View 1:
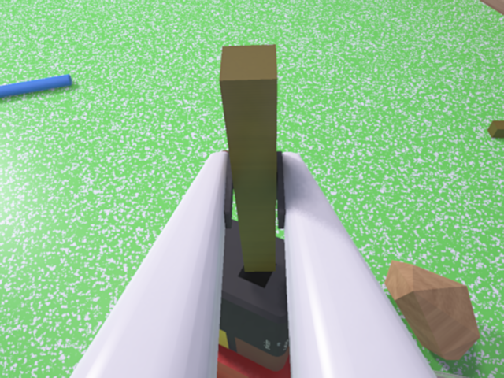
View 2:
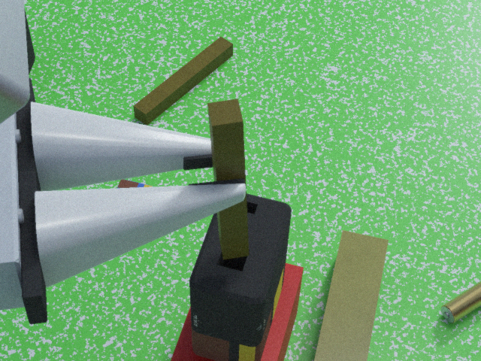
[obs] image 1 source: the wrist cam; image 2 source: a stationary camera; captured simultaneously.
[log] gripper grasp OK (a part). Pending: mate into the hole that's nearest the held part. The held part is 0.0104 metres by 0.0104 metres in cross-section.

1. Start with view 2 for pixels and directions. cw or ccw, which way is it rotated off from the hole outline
ccw
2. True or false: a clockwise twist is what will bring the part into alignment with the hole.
True
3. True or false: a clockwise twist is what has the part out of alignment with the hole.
False
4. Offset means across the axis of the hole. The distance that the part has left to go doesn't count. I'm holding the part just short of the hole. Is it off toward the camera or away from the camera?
It's off toward the camera.
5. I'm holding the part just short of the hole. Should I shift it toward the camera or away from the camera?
I should shift it away from the camera.
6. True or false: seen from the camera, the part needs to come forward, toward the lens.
False
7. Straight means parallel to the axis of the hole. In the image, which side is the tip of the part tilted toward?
Right
